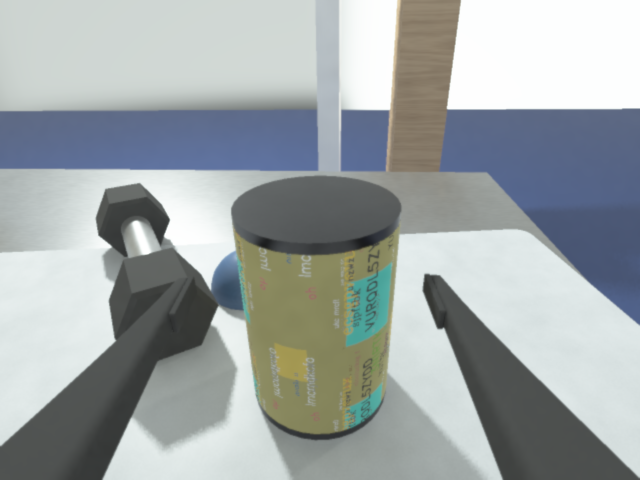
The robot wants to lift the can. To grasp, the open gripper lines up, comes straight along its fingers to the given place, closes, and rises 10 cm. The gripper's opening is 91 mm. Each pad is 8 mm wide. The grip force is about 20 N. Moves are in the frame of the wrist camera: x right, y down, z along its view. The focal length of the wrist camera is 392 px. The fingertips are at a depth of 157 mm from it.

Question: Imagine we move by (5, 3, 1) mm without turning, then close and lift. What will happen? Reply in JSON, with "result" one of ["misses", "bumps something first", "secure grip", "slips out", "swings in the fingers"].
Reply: {"result": "slips out"}
